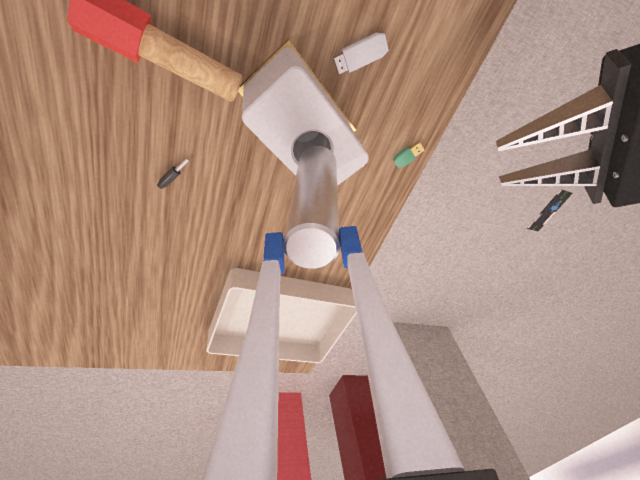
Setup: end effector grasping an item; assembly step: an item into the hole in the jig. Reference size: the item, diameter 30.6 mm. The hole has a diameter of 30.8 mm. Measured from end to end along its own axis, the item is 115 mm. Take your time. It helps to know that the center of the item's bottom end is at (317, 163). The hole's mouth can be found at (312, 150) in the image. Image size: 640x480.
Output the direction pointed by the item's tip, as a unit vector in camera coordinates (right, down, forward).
[0.03, -0.58, 0.81]
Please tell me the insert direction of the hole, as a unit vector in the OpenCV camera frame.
[-0.15, -0.63, 0.76]
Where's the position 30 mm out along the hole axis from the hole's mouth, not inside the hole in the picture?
(318, 168)
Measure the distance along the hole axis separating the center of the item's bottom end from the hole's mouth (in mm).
5.1 mm
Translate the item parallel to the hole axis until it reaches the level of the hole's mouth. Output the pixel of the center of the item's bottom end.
(316, 160)
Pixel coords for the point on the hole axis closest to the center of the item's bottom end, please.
(313, 153)
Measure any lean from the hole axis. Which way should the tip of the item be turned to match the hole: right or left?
Left
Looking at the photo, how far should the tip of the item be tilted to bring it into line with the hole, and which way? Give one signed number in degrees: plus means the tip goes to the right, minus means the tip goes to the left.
-9°
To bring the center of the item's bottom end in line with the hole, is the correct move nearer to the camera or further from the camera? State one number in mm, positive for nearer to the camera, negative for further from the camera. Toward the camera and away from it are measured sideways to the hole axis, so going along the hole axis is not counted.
+9.5
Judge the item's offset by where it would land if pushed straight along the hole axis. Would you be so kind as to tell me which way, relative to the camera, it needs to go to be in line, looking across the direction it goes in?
Toward the camera
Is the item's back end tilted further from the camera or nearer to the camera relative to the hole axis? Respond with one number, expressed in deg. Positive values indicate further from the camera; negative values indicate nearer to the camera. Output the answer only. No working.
-7
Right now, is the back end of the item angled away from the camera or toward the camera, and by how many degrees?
Toward the camera, 7 degrees
